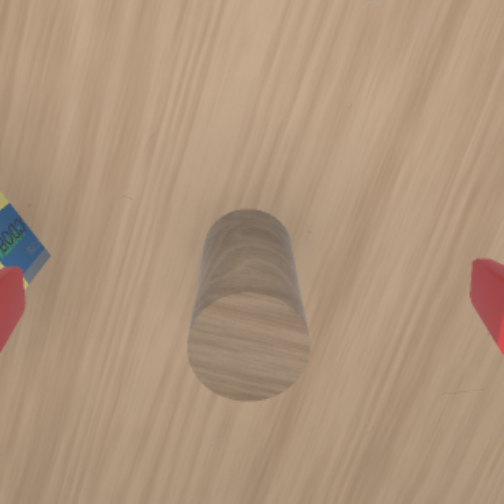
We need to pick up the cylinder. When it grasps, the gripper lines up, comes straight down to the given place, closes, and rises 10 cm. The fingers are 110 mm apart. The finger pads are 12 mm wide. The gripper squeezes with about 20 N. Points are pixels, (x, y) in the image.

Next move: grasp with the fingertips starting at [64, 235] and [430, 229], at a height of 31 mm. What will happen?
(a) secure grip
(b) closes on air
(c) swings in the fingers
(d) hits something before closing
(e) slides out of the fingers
e
